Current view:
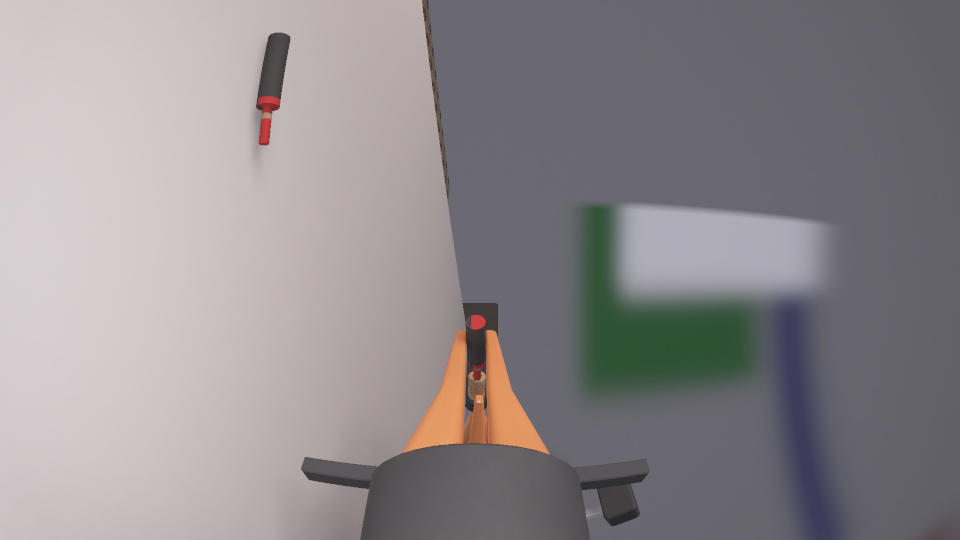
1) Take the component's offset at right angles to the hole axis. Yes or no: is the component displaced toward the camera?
Yes
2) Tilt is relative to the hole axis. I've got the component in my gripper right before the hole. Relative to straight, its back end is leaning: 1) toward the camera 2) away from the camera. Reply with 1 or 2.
1
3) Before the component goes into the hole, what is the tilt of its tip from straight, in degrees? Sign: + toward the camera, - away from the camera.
-13°
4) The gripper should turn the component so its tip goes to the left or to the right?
So the tip goes to the left.
